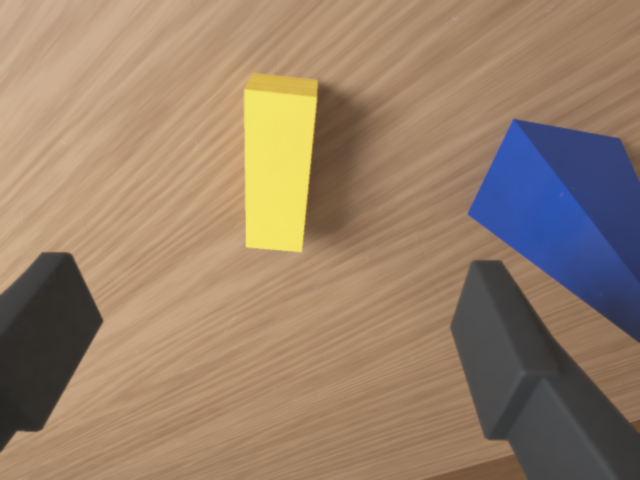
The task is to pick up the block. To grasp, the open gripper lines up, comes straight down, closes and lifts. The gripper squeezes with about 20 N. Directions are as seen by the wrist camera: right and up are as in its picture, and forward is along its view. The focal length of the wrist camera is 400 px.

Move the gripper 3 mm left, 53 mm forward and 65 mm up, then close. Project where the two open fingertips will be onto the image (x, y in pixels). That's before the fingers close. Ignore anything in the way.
(166, 89) and (398, 93)

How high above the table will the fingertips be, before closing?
5 mm

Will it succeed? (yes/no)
yes

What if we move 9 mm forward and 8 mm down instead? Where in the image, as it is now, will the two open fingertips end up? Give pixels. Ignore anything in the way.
(110, 318) and (446, 324)

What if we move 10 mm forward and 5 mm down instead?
(114, 305) and (444, 311)

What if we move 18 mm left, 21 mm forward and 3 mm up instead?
(70, 269) and (368, 275)

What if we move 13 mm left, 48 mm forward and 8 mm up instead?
(132, 249) and (373, 254)

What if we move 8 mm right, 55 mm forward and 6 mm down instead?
(200, 285) and (429, 290)
